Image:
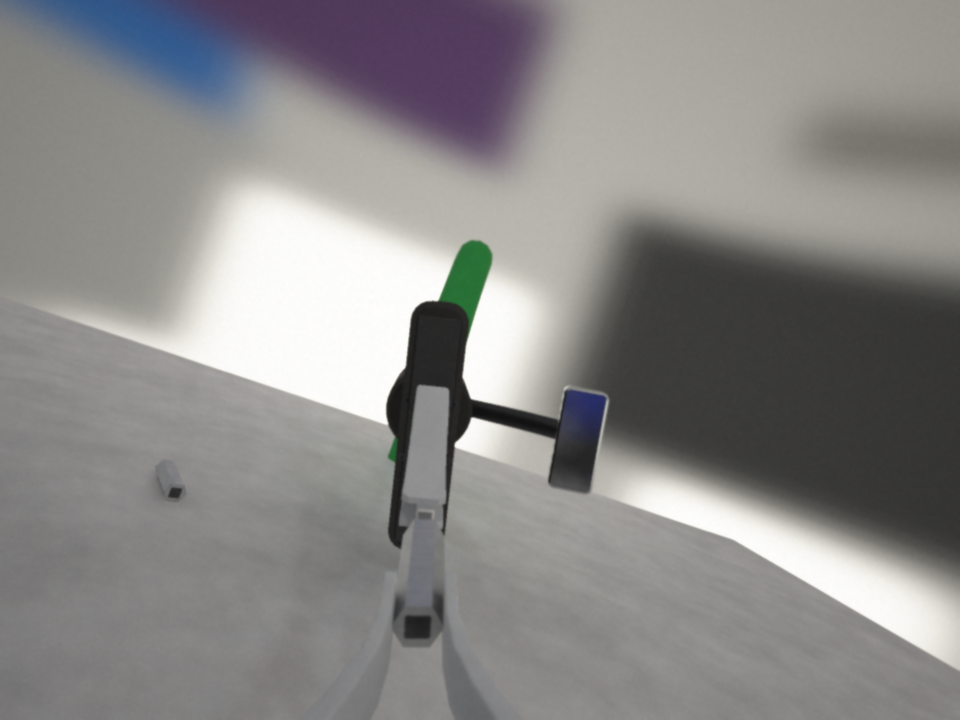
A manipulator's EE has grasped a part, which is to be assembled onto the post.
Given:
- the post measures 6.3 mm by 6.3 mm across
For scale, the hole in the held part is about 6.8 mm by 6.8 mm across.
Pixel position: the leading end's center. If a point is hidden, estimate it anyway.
[423, 535]
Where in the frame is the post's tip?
[424, 518]
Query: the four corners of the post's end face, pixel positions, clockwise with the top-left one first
[417, 510], [433, 512], [431, 526], [416, 525]
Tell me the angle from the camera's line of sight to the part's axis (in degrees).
29°
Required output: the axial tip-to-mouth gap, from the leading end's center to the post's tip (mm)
10 mm
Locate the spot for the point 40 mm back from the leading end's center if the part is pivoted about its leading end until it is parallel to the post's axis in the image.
[420, 599]
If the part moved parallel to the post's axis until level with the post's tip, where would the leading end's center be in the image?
[424, 523]
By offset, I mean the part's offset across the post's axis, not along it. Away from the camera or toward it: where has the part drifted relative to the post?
Away from it
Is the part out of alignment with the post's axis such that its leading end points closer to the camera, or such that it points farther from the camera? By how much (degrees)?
closer, 6°
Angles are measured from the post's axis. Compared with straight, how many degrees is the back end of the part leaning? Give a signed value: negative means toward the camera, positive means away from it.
+6°
